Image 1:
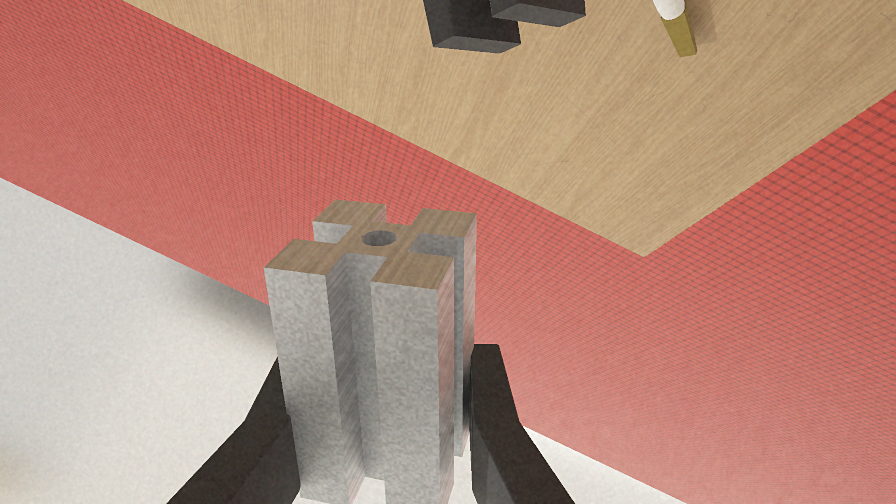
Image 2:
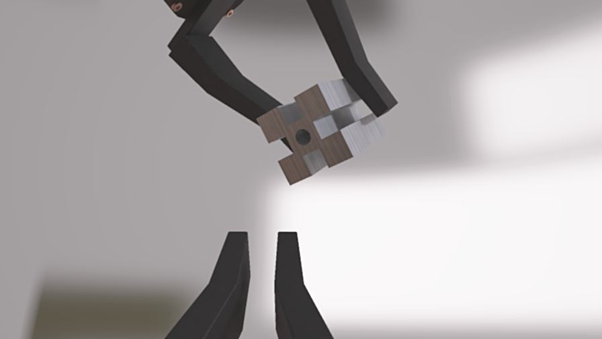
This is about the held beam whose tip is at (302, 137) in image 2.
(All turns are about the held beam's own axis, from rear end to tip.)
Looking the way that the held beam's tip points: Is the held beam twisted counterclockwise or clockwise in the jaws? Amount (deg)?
Counterclockwise, 14 degrees
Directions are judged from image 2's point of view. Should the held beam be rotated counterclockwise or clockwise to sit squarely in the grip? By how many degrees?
Counterclockwise, 14 degrees
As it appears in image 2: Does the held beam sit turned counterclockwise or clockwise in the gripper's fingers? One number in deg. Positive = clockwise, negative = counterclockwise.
+14
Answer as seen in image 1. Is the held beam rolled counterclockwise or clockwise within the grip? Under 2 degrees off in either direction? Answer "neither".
Clockwise
